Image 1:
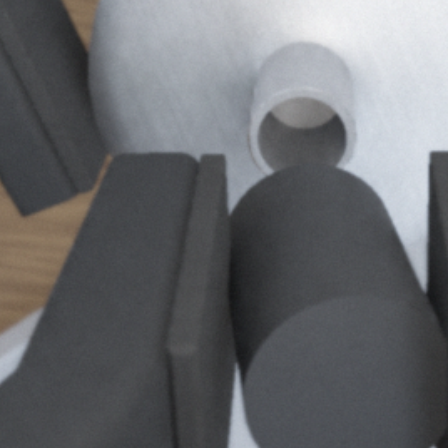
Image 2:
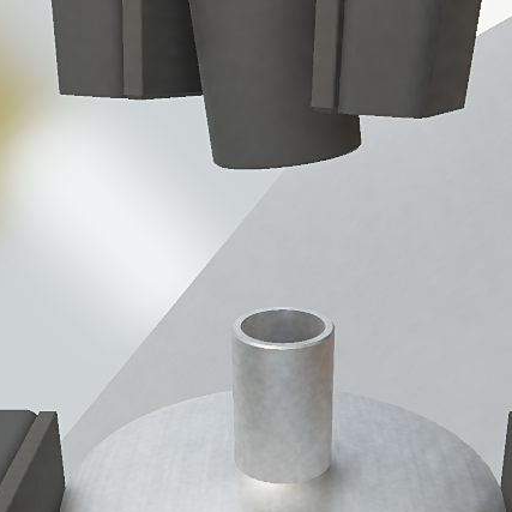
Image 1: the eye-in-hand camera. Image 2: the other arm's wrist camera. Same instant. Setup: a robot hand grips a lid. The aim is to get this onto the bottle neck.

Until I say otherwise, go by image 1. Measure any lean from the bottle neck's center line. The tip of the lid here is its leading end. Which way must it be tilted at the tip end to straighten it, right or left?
right
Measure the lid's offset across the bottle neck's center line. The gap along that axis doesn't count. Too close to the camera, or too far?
Too far.
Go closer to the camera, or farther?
Closer.
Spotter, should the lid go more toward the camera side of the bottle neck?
Yes
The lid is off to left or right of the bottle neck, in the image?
Right
